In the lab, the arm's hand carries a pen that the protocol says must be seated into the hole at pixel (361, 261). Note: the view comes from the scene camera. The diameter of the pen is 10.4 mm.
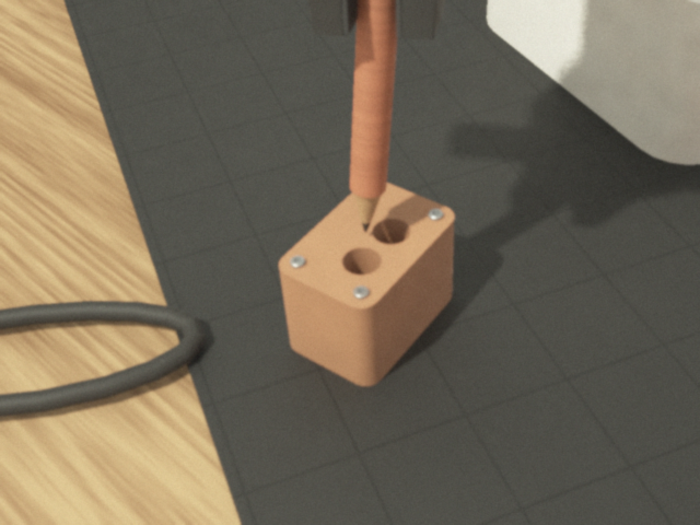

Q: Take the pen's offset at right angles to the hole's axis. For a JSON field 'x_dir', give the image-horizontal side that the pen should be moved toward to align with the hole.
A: left
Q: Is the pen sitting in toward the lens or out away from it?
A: out
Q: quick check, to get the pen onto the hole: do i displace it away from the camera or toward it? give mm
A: toward the camera, 10.1 mm
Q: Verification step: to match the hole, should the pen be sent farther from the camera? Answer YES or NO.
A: NO
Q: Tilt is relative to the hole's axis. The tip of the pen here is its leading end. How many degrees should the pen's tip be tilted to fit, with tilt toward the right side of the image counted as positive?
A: 5.0°
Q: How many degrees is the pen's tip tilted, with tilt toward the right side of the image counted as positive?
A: -5.0°
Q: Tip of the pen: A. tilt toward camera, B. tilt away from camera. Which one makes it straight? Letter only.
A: B
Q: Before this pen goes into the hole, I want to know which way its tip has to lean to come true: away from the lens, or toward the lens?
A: Away from the lens
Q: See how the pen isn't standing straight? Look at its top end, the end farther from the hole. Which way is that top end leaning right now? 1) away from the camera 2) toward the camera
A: 1
